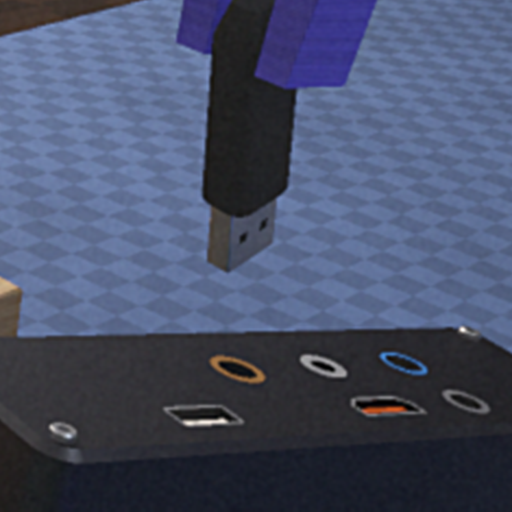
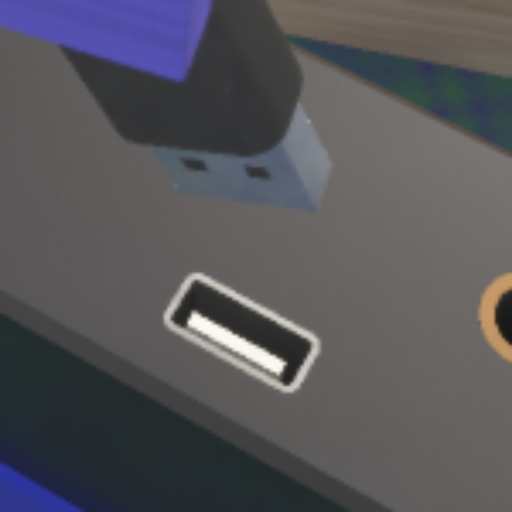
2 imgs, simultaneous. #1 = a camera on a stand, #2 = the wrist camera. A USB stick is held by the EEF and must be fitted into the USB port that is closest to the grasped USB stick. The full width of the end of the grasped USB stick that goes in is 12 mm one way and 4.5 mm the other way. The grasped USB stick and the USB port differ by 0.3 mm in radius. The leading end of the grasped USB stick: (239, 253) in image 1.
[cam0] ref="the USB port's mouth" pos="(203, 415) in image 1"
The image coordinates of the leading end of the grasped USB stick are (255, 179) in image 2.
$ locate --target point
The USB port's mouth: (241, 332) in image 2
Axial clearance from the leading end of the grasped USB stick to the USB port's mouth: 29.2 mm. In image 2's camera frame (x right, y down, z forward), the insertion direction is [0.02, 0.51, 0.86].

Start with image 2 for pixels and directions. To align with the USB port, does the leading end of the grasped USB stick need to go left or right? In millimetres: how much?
right, 1.8 mm
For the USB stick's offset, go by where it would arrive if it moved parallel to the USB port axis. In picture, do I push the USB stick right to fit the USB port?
Yes
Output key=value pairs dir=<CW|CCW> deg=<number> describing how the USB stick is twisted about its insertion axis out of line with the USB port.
dir=CCW deg=11
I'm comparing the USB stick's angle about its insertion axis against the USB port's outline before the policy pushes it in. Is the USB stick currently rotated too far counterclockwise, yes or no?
Yes.
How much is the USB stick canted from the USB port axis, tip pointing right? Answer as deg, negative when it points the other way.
23
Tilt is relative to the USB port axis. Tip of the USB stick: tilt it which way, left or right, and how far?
23° to the left
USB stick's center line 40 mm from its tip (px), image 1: (256, 45)
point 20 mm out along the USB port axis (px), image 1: (234, 305)
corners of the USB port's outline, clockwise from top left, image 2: (194, 277), (315, 343), (289, 388), (168, 321)
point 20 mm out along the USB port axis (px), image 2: (263, 241)
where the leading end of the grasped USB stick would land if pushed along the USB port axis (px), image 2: (224, 319)
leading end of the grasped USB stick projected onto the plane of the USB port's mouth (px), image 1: (194, 415)
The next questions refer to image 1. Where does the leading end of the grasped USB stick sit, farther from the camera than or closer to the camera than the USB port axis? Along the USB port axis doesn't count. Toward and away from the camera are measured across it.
closer
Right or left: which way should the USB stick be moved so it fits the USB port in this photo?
right
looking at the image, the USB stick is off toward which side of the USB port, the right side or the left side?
the left side
